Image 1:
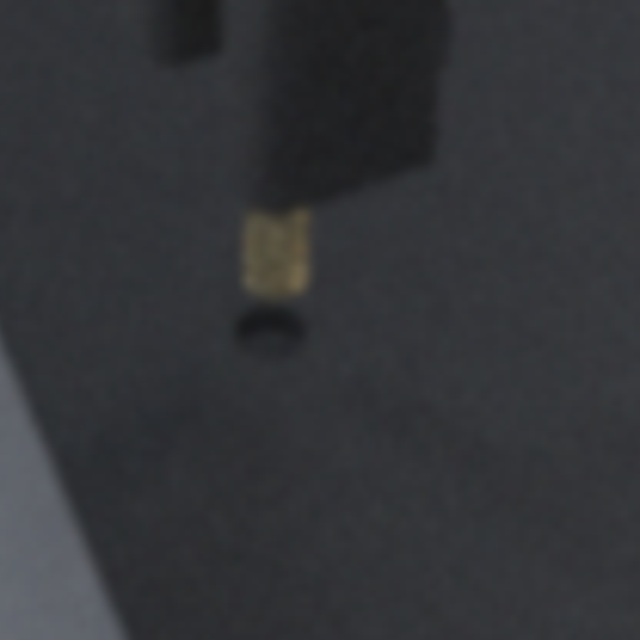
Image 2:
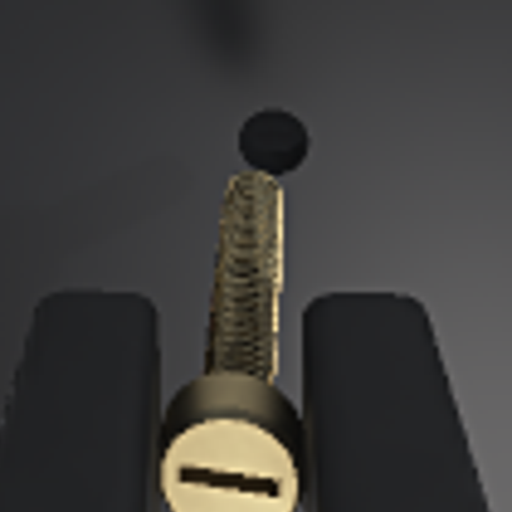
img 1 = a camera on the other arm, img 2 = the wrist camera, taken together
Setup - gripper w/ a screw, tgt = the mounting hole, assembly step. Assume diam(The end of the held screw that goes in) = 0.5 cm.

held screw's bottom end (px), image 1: x=274, y=277
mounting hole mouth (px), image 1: x=270, y=332
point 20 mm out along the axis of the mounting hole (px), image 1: x=276, y=174
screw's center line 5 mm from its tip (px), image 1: x=277, y=239
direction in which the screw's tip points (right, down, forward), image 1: [-0.04, 0.71, 0.71]
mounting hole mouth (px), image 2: x=273, y=142
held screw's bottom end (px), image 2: x=254, y=195
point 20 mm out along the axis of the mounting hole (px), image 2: x=273, y=285
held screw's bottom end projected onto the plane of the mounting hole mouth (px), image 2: x=255, y=135
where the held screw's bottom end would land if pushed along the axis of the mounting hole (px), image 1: x=272, y=348

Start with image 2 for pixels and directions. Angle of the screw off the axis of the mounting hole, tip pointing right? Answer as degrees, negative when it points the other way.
2

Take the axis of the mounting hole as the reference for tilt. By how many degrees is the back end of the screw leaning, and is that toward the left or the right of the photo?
2°, toward the left.

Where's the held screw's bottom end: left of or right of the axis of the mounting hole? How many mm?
left, 1.6 mm

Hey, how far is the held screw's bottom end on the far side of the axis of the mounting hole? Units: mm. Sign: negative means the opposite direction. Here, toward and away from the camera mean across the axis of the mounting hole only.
-0.6

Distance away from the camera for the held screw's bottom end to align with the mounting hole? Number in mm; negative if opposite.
0.6

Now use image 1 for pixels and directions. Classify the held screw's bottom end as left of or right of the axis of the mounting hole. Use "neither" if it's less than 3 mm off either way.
neither

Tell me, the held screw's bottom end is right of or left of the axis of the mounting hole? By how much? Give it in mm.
right, 0.2 mm
